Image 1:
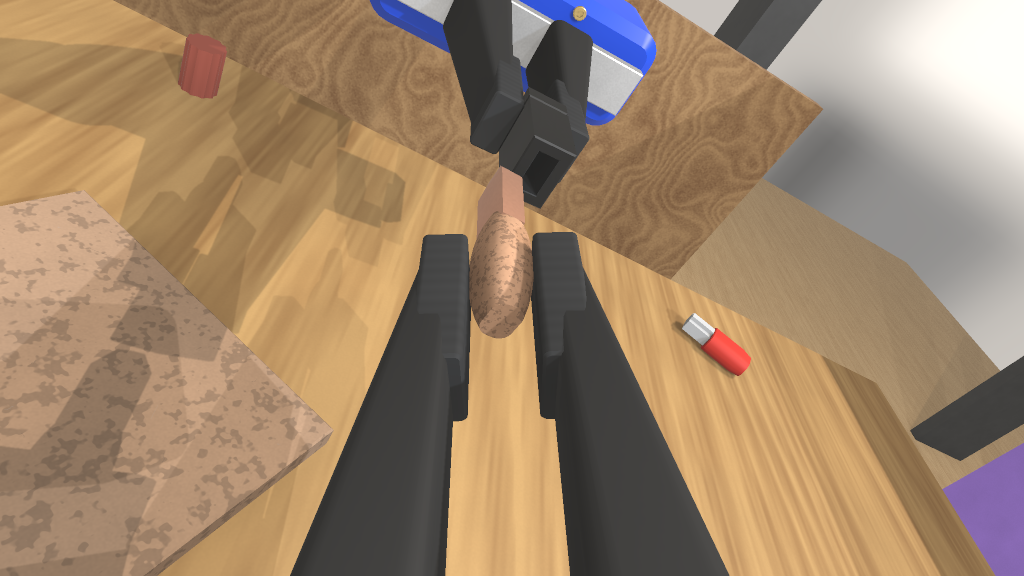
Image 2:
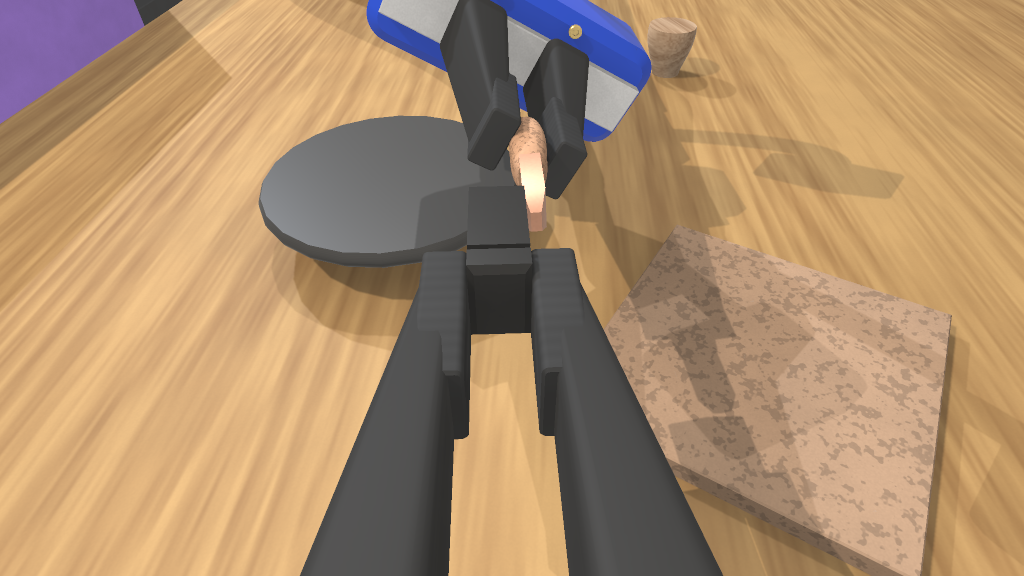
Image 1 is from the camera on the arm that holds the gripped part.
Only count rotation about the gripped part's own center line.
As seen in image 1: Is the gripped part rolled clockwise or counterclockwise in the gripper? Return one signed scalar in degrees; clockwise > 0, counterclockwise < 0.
32.0

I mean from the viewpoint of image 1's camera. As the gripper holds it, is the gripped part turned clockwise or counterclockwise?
clockwise
